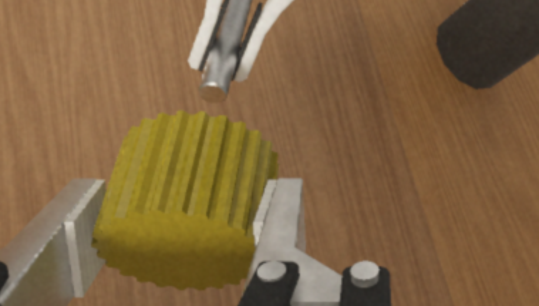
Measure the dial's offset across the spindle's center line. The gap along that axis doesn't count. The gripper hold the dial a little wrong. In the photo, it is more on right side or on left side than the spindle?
Right side
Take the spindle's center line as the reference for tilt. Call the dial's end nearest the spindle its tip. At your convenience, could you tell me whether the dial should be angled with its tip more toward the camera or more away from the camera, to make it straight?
Away
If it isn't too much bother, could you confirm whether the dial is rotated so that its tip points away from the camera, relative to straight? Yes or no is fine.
No
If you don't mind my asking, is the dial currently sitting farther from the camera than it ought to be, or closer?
closer
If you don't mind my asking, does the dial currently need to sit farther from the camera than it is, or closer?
farther
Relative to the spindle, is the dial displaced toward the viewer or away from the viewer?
Toward the viewer
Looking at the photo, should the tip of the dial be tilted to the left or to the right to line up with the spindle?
To the right.
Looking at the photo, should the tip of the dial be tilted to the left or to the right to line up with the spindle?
To the right.
